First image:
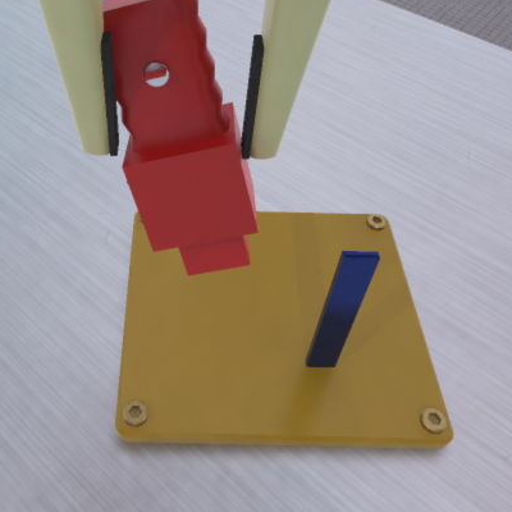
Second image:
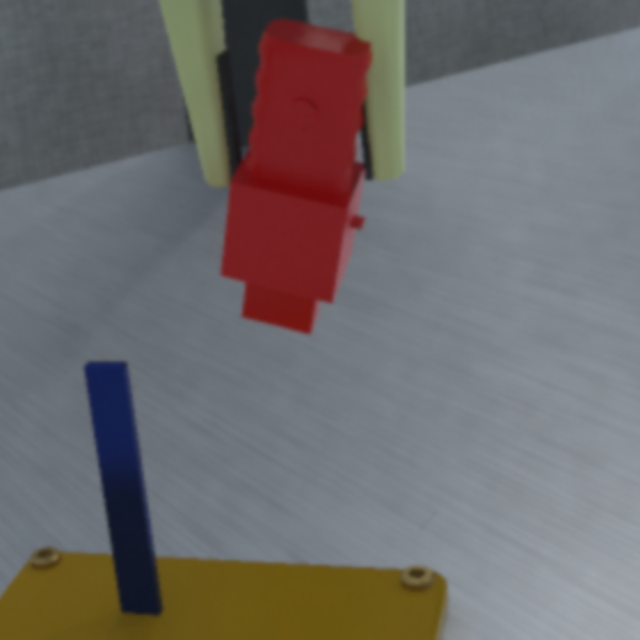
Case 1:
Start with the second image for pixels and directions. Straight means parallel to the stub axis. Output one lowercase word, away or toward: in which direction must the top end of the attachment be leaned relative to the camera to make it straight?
away
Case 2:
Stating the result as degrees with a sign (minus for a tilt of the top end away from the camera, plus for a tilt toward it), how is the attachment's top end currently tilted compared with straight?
+18°
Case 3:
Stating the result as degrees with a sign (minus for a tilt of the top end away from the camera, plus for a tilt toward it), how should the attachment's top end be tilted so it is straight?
-18°
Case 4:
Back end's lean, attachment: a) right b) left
a
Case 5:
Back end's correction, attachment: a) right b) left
b
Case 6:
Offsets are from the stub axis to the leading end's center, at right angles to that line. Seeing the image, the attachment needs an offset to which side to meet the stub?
The left
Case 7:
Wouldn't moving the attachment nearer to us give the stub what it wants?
No
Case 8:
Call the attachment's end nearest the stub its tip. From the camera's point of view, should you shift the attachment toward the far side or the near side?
The far side
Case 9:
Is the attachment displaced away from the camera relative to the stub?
No
